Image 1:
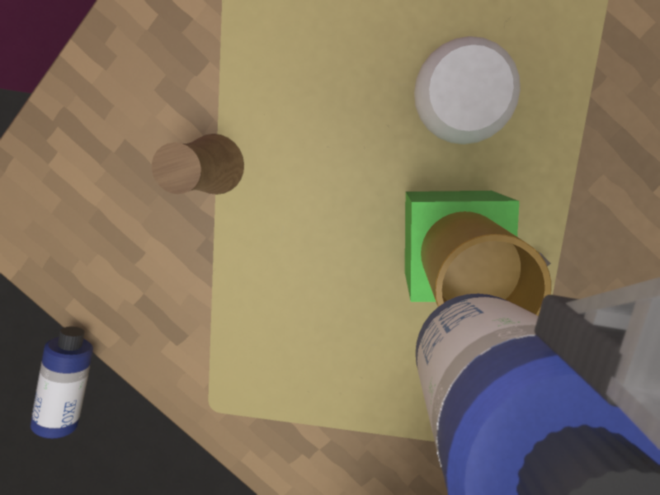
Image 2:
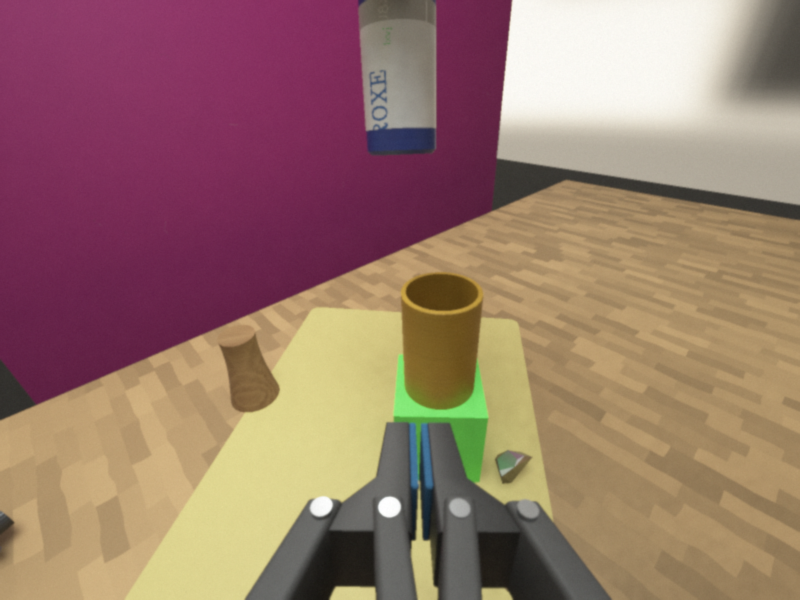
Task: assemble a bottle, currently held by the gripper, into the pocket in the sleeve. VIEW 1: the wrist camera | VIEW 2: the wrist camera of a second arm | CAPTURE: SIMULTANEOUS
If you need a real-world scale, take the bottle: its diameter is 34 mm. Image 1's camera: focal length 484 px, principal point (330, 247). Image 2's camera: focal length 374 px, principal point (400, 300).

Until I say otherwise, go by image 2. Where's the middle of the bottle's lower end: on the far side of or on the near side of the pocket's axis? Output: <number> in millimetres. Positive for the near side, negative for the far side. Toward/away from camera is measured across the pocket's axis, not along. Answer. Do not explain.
-4.4

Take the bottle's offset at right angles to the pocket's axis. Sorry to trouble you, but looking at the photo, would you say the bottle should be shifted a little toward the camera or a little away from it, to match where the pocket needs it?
toward

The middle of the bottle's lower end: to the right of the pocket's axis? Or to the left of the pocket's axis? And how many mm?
left, 21.7 mm

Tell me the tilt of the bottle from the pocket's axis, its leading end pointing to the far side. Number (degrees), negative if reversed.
-11

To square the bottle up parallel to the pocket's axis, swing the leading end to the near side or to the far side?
far side

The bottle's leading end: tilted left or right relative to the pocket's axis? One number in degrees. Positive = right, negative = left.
1

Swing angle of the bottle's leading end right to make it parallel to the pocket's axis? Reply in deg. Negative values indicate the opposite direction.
-1

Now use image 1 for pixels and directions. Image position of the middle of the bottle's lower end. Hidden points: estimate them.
(476, 353)

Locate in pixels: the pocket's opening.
(492, 290)

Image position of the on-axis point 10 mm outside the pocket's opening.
(498, 297)

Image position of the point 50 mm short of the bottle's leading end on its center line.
(528, 419)

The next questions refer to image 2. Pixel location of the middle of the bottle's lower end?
(401, 154)

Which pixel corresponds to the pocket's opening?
(441, 290)

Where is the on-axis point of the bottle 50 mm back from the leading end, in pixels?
(397, 35)

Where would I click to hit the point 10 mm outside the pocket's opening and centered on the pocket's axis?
(442, 276)

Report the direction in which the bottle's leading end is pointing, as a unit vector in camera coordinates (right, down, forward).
[0.04, 0.93, 0.37]

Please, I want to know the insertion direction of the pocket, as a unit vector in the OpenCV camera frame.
[0.03, 0.85, 0.53]

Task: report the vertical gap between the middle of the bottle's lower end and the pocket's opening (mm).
76.8 mm

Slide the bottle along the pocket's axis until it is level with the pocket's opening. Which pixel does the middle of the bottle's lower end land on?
(405, 287)

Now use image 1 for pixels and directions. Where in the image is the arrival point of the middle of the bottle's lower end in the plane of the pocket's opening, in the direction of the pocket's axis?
(441, 279)
